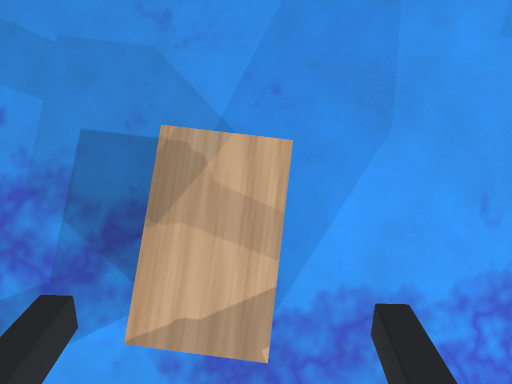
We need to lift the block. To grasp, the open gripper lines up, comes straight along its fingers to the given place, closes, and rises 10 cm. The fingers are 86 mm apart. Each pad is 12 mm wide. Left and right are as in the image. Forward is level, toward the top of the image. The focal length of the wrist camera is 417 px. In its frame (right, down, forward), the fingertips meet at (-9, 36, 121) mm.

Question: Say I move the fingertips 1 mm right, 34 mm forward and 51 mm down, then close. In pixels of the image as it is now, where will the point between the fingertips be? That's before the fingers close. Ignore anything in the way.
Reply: (237, 218)

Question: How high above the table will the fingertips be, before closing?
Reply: 49 mm

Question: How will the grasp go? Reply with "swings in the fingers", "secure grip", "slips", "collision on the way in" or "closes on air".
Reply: secure grip

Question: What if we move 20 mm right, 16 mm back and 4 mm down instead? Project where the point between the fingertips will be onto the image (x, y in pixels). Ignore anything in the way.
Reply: (293, 373)

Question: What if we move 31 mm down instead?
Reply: (230, 305)

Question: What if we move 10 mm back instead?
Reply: (223, 353)
